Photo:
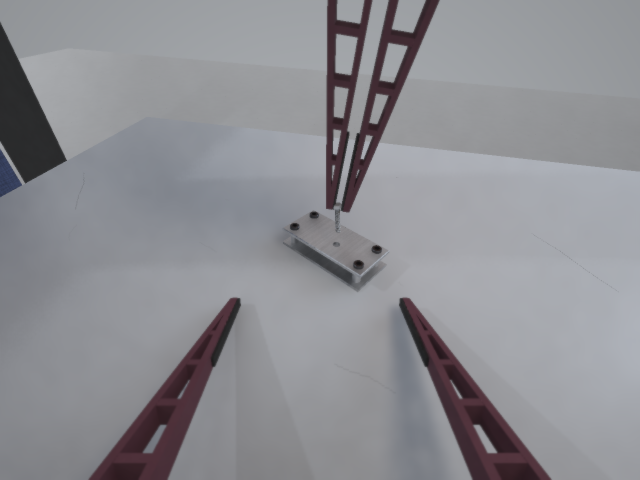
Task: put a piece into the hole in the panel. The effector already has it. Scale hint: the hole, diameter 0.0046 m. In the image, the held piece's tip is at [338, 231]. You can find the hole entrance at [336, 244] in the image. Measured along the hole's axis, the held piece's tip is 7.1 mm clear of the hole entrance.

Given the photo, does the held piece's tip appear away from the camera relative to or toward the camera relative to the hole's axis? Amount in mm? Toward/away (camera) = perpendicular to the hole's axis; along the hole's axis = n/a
Away, 3 mm

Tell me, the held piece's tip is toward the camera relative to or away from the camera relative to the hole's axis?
Away

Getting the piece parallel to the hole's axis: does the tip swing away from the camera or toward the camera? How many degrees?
Away, 6 deg

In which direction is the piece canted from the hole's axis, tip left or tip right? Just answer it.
Right
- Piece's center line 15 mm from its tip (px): [337, 208]
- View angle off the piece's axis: 59 deg
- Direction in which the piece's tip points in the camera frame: [0.06, 0.84, 0.54]
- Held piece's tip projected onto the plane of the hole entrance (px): [337, 241]
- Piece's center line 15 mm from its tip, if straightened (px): [340, 210]
